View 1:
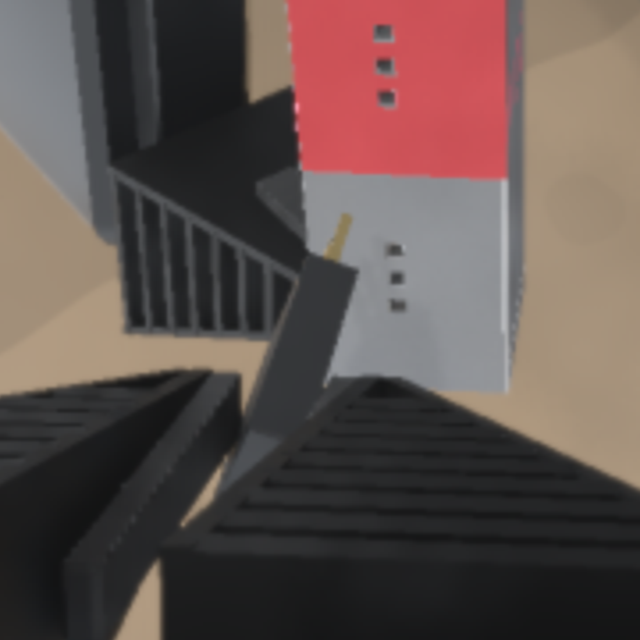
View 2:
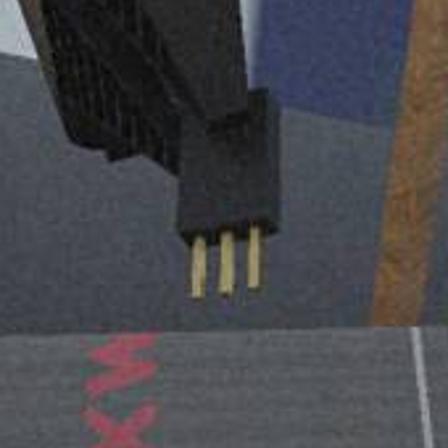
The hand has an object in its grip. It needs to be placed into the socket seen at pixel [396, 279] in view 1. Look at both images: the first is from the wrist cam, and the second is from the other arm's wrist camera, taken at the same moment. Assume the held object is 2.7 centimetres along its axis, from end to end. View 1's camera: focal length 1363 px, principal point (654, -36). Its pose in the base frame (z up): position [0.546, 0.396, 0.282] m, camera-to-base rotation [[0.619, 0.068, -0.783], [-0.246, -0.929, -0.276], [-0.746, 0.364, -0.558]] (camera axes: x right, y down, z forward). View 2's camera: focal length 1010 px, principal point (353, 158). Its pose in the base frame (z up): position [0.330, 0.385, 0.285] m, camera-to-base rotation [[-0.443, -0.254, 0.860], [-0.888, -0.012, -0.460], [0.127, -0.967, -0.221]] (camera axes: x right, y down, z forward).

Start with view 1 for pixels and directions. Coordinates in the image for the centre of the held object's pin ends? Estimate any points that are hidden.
(334, 245)
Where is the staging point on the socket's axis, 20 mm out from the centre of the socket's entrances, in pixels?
(354, 433)
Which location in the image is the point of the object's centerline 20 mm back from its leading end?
(277, 413)
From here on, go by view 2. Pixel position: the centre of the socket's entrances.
(308, 359)
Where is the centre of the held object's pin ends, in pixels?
(226, 293)
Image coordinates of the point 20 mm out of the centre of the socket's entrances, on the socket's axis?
(300, 209)
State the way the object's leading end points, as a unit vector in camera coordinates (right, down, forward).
[0.04, 0.83, -0.55]
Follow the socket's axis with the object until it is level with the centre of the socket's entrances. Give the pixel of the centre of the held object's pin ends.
(226, 347)
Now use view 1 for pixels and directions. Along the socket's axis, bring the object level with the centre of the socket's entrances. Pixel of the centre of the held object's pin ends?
(349, 202)
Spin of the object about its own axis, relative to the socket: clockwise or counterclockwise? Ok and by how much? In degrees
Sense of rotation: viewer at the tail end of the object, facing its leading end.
Clockwise, 23 degrees
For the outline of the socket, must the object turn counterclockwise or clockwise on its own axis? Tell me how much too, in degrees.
Counterclockwise, 23 degrees
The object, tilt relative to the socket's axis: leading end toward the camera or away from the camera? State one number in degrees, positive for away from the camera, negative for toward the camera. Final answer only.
-2
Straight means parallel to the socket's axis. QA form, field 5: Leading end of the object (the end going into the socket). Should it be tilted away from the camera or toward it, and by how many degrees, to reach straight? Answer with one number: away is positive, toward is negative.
2°
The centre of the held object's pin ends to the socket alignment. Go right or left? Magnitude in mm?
Right, 6.6 mm
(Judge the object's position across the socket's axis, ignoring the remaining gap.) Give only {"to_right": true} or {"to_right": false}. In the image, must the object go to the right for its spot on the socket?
{"to_right": true}
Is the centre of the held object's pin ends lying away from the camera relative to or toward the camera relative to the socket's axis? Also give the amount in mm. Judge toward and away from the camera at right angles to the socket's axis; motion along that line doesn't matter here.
Toward, 7.8 mm
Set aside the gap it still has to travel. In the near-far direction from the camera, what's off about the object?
It's too near the camera.
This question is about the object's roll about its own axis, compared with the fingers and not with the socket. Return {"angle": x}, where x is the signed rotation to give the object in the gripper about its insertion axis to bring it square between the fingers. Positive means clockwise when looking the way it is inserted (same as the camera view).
{"angle": -23}
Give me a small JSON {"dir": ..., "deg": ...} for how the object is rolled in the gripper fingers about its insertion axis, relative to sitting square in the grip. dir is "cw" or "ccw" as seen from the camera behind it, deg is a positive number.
{"dir": "cw", "deg": 23}
